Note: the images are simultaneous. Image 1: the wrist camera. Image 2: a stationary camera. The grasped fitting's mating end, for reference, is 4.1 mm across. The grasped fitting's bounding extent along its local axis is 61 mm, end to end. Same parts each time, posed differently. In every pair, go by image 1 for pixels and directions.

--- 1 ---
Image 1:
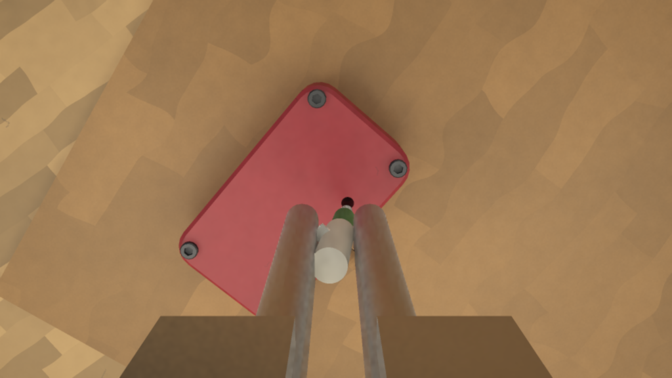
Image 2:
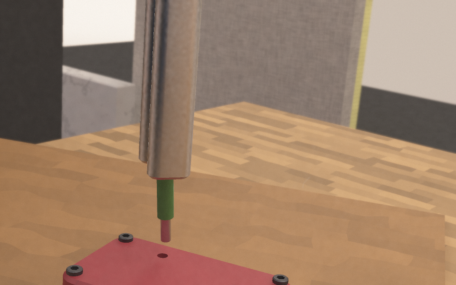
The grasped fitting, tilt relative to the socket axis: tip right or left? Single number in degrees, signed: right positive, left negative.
4

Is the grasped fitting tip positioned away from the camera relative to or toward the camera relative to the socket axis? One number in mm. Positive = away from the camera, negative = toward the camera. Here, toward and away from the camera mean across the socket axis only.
0.8

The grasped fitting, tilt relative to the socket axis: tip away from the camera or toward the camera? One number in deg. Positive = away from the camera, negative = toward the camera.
5

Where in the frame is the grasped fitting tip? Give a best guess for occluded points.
(346, 211)

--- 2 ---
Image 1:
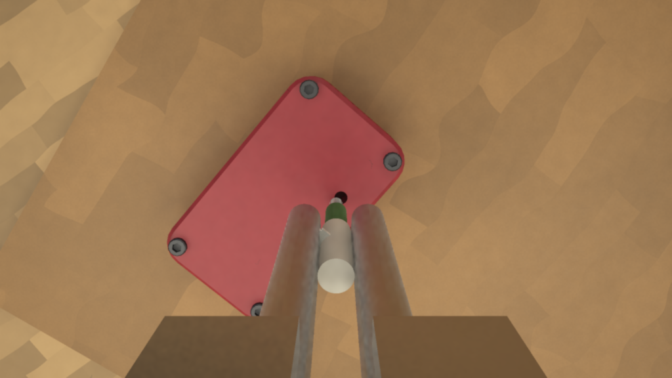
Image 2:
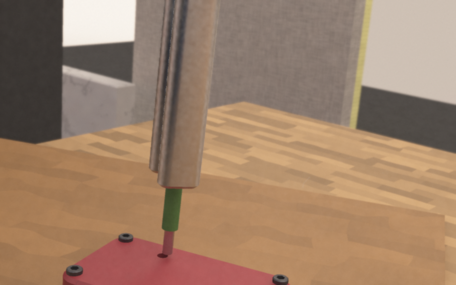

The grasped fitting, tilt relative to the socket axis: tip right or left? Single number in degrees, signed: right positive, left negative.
0

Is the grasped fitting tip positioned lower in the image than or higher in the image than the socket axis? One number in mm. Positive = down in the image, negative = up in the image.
1.5

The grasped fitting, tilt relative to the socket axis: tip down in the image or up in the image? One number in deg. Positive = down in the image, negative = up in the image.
-2

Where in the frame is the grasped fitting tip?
(336, 203)
